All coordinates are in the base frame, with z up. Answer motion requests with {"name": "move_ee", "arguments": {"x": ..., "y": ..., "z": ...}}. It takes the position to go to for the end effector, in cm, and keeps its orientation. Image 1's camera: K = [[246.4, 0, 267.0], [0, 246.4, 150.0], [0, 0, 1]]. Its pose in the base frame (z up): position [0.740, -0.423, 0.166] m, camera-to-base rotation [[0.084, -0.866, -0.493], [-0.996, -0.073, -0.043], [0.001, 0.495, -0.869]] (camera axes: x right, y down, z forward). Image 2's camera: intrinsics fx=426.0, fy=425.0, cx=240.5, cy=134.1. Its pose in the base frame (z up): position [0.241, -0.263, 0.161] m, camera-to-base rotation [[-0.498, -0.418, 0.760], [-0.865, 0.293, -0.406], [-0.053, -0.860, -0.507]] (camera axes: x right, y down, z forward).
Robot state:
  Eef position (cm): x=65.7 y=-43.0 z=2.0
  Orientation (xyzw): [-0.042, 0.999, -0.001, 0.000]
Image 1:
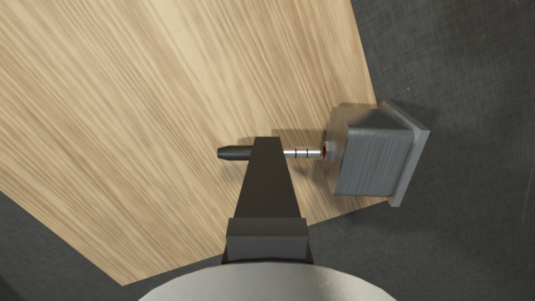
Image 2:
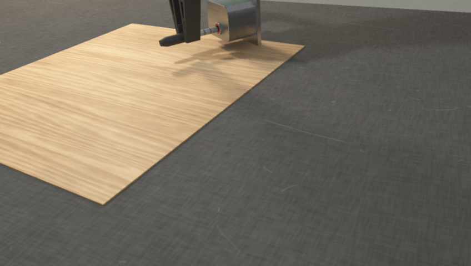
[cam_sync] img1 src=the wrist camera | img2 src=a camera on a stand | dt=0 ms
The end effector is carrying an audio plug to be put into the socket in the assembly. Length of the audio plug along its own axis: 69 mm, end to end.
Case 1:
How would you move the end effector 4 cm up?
{"name": "move_ee", "arguments": {"x": 65.7, "y": -43.0, "z": 6.0}}
